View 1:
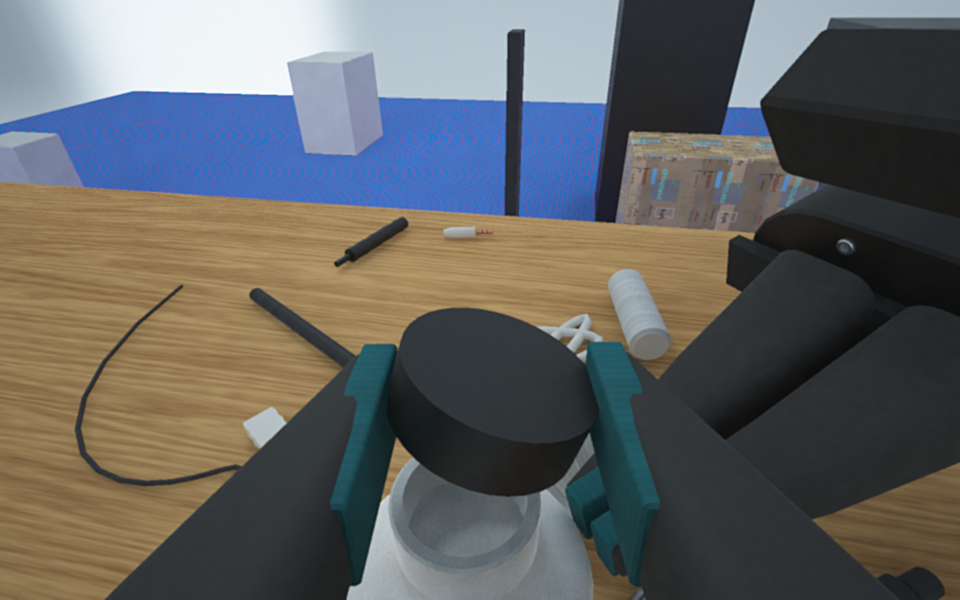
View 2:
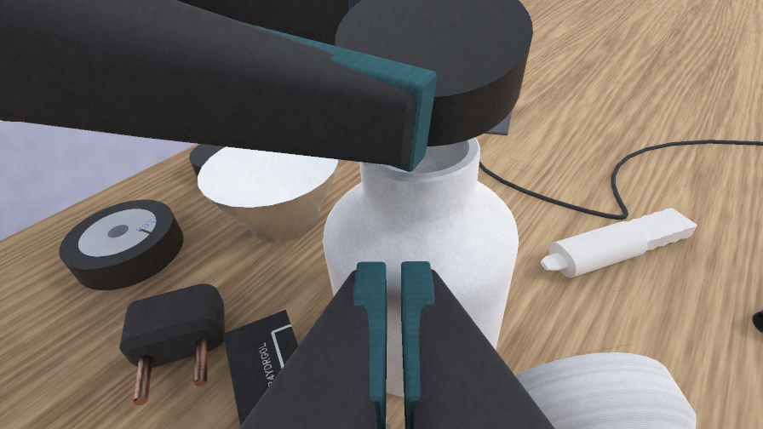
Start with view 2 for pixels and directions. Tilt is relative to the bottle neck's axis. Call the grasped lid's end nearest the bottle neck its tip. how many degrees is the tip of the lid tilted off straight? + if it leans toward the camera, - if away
-18°
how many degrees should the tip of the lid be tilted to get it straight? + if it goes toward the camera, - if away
+18°
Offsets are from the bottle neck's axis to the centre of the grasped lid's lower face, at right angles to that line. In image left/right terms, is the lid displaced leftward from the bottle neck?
No
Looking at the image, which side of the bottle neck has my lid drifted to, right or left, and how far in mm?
Right, 3.0 mm
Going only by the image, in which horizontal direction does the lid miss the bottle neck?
Rightward
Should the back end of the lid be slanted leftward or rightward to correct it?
It should be slanted rightward.
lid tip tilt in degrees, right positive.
2
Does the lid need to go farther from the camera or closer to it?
Farther from the camera, by 5.5 mm.
